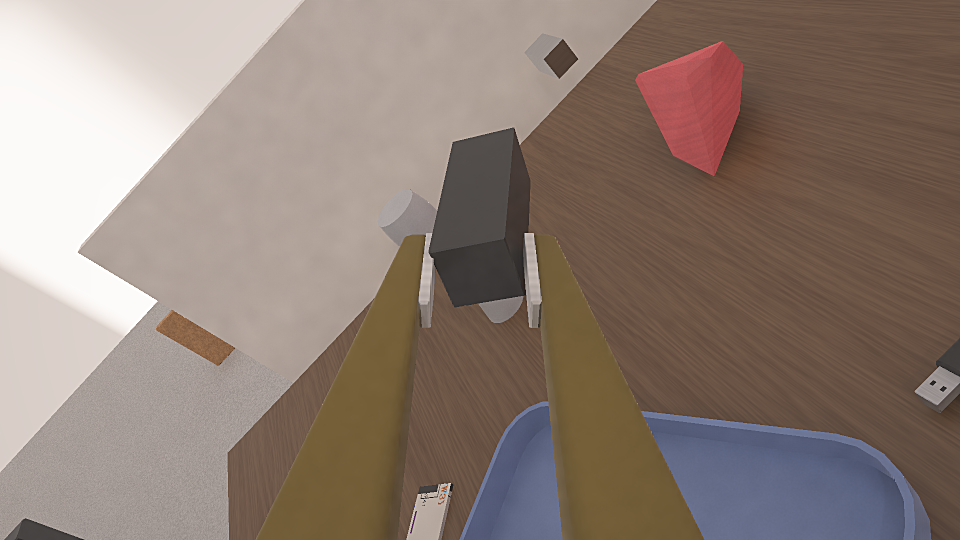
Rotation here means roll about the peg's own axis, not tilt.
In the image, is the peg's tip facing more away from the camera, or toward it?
Away

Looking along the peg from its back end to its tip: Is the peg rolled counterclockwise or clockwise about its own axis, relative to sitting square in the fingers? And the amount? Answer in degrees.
17° counterclockwise
